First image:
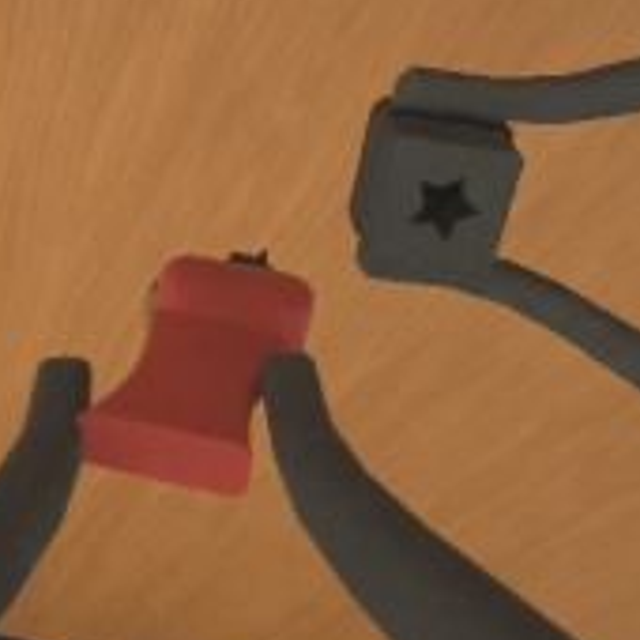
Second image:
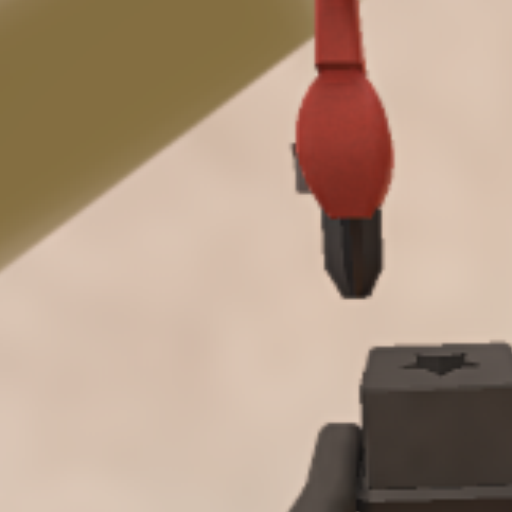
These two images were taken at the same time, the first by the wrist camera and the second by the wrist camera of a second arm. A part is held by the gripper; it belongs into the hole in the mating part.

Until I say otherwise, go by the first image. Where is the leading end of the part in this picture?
(258, 264)
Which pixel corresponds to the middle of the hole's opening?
(444, 207)
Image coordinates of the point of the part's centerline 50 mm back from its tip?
(193, 391)
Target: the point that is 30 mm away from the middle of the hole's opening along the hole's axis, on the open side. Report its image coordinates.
(478, 271)
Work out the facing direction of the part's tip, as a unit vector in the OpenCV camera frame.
[0.22, -0.45, 0.87]
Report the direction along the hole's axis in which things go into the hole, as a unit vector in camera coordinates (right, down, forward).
[0.06, -0.47, 0.88]
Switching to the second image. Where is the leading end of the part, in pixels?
(356, 298)
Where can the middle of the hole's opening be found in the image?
(441, 363)
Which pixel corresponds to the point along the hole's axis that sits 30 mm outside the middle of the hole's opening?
(432, 129)
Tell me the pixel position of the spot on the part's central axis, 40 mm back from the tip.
(340, 37)
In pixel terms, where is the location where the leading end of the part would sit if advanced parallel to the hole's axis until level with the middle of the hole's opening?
(358, 319)
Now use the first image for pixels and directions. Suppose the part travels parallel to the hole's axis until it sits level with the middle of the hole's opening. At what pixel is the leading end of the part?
(258, 256)
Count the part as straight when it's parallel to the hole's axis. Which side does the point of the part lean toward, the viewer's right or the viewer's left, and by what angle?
The viewer's right, 9°
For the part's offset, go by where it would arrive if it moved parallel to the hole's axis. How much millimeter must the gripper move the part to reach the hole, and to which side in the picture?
32 mm to the right
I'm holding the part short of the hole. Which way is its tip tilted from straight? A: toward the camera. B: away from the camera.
B
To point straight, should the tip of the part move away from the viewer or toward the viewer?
toward
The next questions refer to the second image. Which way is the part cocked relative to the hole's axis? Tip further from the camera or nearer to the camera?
nearer
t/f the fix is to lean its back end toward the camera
true
